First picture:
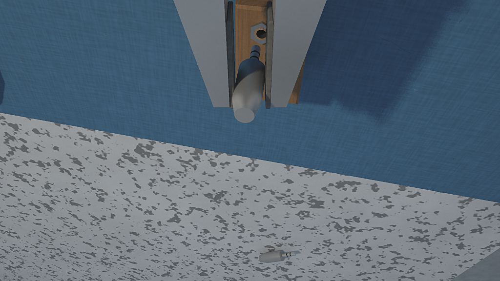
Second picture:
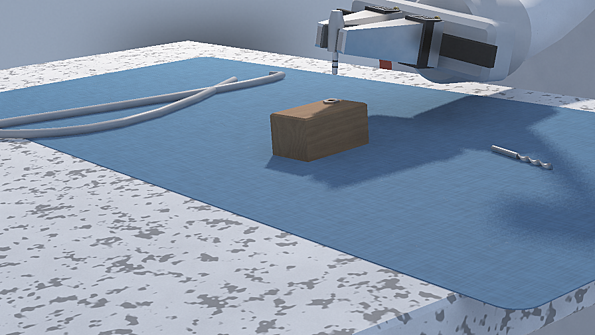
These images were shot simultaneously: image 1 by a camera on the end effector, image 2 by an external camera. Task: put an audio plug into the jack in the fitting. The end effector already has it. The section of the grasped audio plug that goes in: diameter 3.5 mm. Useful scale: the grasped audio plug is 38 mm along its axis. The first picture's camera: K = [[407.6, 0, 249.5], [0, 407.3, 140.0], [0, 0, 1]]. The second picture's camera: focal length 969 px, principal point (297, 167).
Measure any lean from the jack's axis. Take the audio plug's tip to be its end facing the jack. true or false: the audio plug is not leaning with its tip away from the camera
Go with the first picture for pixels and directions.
false

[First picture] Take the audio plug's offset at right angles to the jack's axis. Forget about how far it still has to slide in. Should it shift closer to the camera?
No

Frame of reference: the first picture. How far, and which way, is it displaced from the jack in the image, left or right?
1 mm left
